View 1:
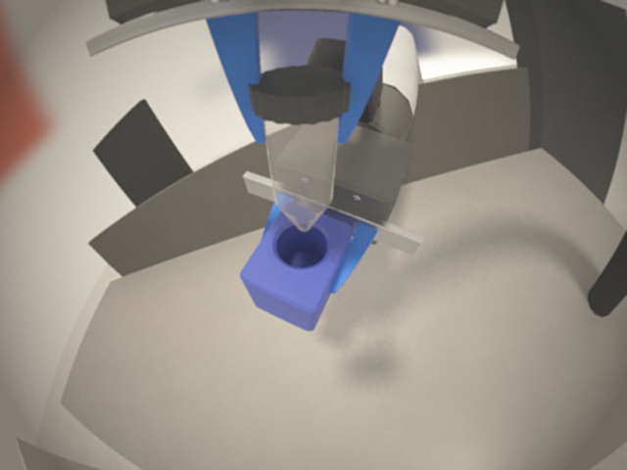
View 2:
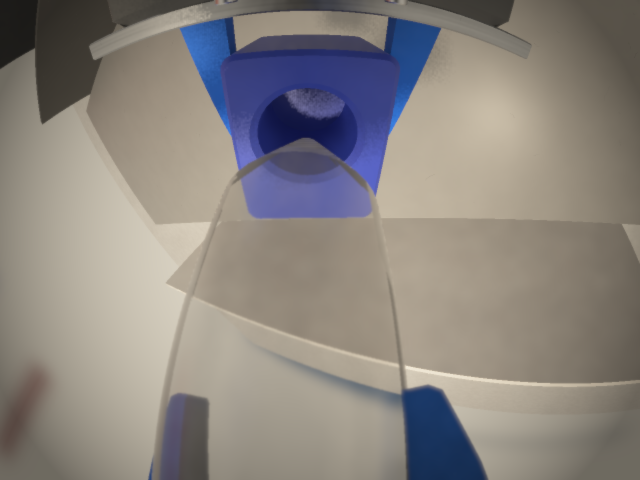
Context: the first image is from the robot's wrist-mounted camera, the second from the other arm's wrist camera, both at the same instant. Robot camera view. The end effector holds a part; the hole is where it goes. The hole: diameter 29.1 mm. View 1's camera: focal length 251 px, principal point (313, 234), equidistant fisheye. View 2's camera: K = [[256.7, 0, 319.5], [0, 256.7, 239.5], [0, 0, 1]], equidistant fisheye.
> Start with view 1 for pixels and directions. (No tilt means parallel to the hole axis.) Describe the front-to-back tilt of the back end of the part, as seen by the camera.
Leaning away from the camera
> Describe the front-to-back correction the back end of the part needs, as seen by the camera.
Leaning toward the camera
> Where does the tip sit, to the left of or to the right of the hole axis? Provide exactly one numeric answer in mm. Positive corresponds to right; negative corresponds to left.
1
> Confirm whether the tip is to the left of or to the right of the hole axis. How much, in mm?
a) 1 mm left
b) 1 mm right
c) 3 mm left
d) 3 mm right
b
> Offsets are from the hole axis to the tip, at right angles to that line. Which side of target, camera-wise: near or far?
Far.
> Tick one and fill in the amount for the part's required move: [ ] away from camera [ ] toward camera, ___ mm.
Toward camera, 3 mm
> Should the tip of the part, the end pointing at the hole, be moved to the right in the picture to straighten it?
No
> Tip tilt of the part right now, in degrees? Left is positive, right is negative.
-2°
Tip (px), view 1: (304, 226)
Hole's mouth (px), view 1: (301, 243)
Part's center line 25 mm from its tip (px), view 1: (303, 192)
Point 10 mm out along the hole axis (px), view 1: (301, 233)
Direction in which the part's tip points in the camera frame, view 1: [-0.01, 0.59, 0.81]
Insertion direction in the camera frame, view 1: [-0.04, 0.56, 0.83]
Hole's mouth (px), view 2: (307, 138)
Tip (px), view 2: (306, 150)
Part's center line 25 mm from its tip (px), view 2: (298, 225)
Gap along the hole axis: 12 mm
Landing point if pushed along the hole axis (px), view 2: (306, 128)
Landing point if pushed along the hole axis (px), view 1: (304, 238)
